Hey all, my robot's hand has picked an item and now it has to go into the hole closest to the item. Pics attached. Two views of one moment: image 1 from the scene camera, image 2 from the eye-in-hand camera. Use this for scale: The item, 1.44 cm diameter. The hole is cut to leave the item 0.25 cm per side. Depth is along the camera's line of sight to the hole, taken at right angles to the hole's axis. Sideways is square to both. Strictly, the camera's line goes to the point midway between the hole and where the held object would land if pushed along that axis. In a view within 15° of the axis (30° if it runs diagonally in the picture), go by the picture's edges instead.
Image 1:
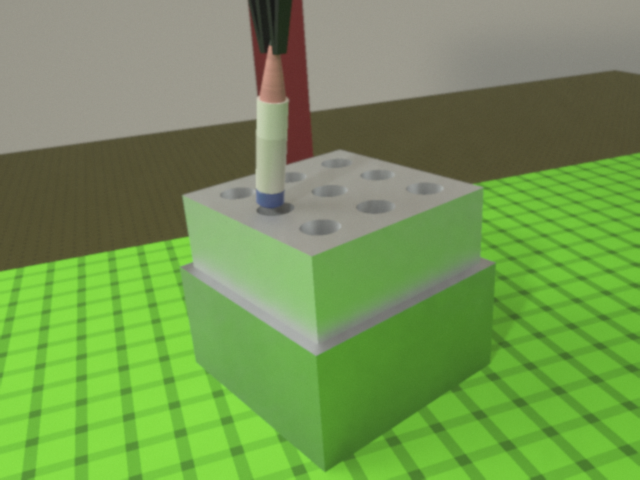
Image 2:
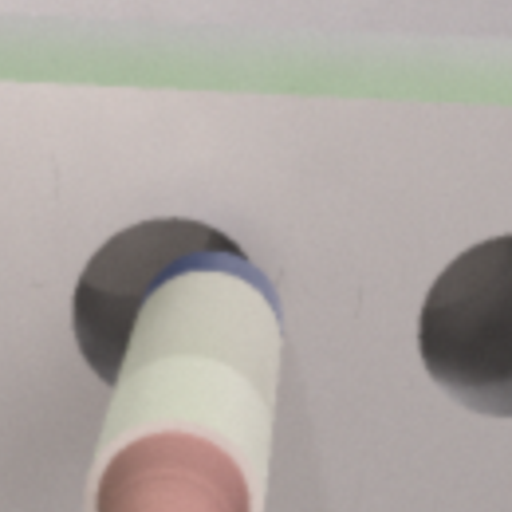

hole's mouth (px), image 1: (275, 208)
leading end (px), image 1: (270, 202)
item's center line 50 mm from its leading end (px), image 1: (272, 107)
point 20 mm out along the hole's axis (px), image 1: (271, 170)
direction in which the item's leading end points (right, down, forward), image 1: [-0.06, 0.86, 0.51]
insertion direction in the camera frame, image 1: [0.06, 0.91, 0.40]
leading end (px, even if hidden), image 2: (211, 318)
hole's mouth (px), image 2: (167, 311)
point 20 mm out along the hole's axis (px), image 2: (188, 368)
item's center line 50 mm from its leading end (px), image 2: (176, 487)
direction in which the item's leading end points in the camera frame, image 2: [0.15, -0.37, 0.92]
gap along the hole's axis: 2.3 mm
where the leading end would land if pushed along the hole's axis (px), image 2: (209, 312)
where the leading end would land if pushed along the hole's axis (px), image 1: (270, 206)
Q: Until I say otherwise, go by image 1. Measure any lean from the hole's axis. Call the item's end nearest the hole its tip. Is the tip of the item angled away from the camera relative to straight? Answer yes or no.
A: yes
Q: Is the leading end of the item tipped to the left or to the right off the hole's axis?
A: left
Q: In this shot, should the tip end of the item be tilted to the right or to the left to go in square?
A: It should be tilted to the right.
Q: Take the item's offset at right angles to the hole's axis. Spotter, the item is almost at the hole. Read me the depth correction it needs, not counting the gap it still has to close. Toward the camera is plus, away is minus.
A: +3.5 mm
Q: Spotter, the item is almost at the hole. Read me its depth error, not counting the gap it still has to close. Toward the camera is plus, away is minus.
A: -3.5 mm
